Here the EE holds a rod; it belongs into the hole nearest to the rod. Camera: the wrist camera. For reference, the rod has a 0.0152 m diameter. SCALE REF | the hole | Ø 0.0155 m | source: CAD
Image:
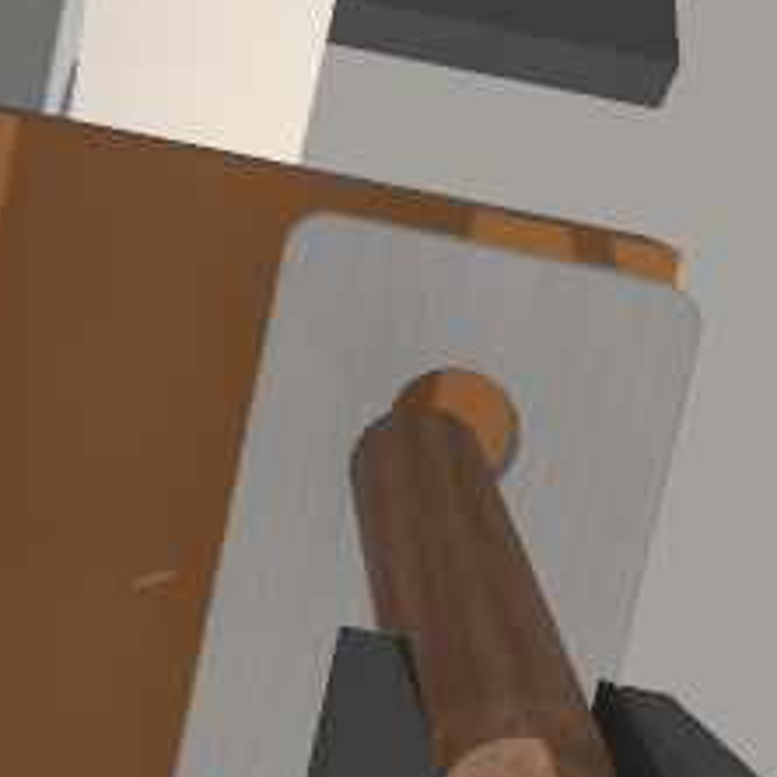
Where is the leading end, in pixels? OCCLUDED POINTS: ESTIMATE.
(415, 463)

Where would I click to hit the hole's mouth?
(452, 433)

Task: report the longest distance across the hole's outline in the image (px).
135 px

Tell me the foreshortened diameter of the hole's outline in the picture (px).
131 px

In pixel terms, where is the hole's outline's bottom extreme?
(451, 499)

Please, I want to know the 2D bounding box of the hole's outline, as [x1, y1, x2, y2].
[385, 367, 520, 499]

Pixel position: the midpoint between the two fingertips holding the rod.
(486, 729)

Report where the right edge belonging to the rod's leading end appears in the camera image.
(465, 463)

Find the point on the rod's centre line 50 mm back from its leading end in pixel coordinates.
(483, 695)

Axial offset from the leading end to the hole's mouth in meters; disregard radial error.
Unclear when looking along the axis: roughly 0.0000 to 0.0130 m. A side view would settle it.

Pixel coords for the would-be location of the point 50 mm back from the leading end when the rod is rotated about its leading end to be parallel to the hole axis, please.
(472, 618)

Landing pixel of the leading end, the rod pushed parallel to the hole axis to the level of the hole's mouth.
(411, 453)

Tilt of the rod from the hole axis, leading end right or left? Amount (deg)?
left, 1 deg

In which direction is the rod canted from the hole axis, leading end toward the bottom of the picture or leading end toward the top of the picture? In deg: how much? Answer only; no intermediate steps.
up, 8 deg

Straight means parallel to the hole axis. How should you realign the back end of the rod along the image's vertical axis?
Tilt it up

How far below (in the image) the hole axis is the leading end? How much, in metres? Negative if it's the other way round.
0.0023
